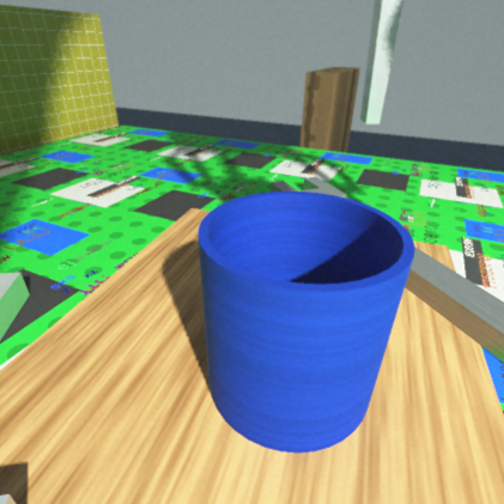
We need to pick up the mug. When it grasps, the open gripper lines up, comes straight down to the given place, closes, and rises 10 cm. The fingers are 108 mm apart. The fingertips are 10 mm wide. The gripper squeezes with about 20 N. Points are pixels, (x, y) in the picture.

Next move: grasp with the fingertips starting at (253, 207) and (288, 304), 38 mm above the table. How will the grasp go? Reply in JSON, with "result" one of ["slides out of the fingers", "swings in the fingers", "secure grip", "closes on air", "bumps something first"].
{"result": "secure grip"}
